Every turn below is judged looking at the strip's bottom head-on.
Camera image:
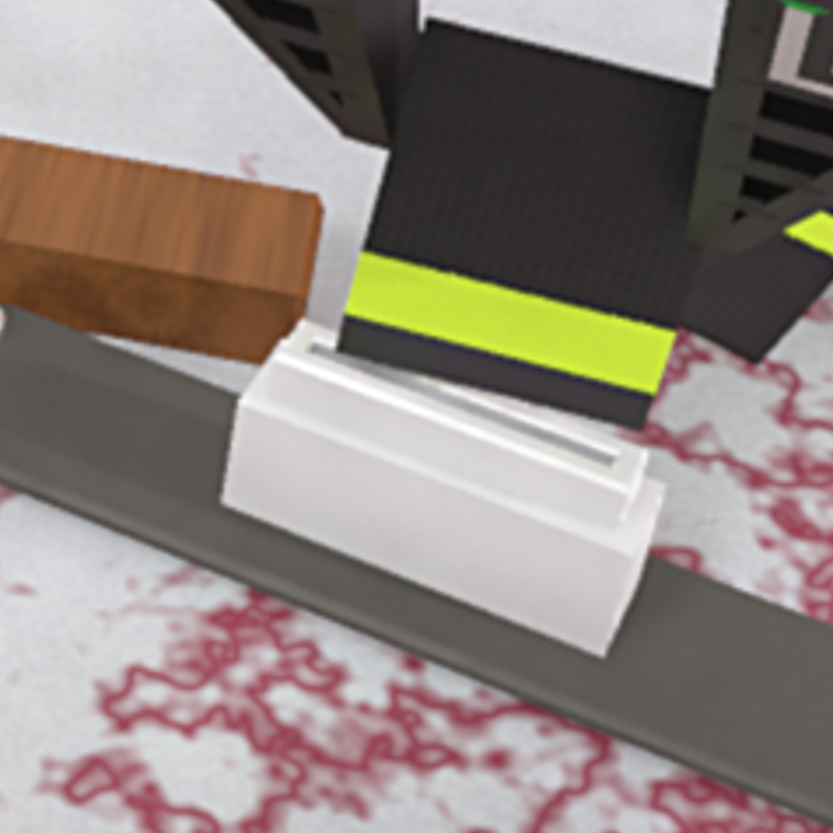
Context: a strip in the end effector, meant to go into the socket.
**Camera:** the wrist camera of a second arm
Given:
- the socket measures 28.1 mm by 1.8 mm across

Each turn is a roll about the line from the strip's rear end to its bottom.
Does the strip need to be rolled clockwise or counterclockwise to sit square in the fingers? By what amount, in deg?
counterclockwise, 10°

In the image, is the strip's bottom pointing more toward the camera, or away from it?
away
